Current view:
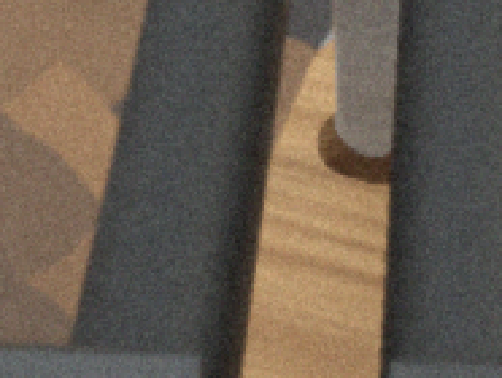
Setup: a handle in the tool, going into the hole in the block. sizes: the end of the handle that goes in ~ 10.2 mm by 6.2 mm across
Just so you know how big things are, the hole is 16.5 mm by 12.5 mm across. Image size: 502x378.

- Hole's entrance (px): [370, 144]
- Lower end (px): [369, 144]
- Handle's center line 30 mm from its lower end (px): [369, 17]
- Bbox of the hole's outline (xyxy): [317, 106, 422, 184]
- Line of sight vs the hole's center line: 32 degrees
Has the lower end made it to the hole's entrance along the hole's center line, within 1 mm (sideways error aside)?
No
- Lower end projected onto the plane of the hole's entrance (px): [369, 155]
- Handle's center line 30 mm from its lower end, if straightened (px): [370, 22]
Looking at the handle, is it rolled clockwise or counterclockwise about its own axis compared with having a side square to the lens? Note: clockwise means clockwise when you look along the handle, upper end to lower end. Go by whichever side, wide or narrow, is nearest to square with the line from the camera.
Clockwise
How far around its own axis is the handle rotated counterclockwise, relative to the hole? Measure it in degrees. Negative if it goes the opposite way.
+1
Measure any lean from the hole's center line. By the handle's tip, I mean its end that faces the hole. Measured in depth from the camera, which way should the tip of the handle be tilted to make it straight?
Away from the camera
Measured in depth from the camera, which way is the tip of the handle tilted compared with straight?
Toward the camera
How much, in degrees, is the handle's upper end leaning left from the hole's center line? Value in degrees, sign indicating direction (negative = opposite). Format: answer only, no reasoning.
0
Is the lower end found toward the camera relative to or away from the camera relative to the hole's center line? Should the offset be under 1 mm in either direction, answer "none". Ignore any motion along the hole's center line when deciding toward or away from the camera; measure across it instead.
Toward
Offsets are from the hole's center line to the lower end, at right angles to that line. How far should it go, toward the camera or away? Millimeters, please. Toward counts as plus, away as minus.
-2 mm
